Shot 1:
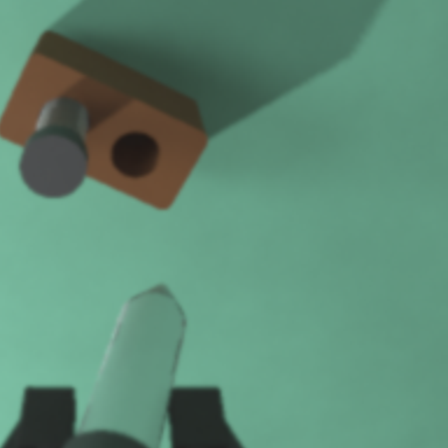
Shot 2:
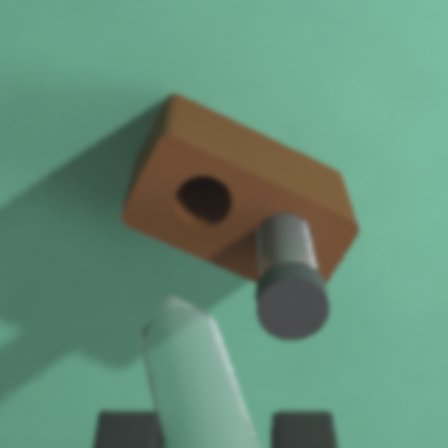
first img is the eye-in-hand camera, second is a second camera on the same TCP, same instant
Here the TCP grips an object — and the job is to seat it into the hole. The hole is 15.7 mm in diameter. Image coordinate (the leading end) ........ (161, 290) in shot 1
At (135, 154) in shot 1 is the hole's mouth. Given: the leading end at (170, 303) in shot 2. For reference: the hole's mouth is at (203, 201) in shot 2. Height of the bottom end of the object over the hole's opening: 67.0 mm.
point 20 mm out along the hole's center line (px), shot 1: (136, 179)
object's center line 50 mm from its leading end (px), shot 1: (121, 431)
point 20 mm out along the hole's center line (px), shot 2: (201, 235)
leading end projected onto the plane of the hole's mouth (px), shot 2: (182, 173)
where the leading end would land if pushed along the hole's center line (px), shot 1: (152, 179)
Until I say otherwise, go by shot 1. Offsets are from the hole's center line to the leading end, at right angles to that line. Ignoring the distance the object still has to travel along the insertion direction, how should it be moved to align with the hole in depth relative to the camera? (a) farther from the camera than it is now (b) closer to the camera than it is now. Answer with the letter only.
b
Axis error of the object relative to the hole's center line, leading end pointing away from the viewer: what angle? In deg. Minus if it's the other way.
1
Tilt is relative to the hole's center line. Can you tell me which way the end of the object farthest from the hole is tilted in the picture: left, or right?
Left
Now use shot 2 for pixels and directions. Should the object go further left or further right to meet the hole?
right
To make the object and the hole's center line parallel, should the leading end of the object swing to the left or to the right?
right
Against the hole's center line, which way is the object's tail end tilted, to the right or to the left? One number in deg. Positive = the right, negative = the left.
11
